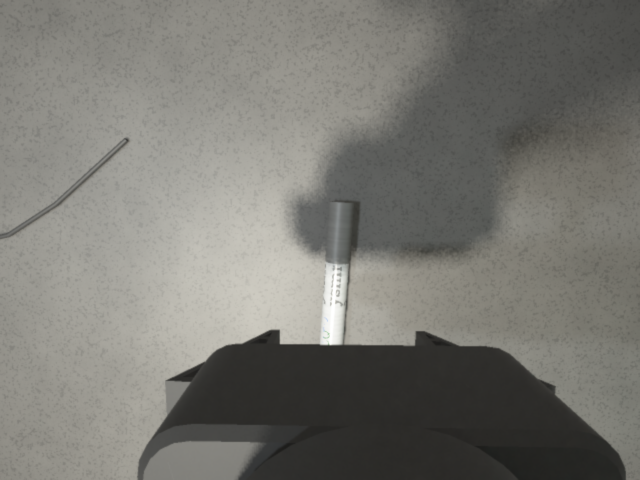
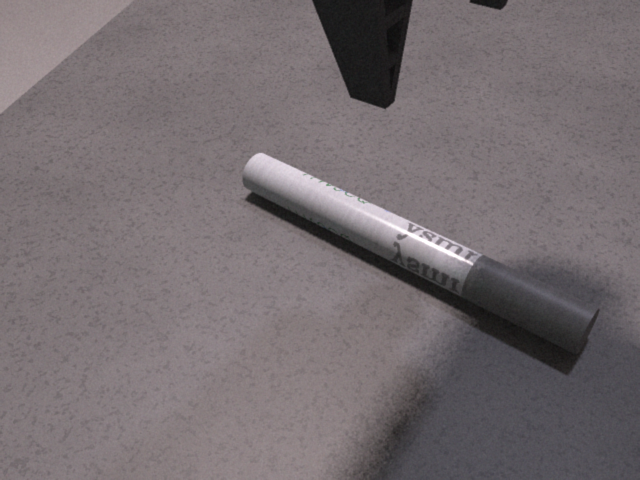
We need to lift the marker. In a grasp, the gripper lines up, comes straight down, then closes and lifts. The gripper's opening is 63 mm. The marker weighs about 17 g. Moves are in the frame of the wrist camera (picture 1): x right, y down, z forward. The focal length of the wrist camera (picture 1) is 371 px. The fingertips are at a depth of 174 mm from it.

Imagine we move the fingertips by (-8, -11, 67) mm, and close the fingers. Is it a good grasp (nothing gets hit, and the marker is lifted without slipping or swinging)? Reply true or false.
false
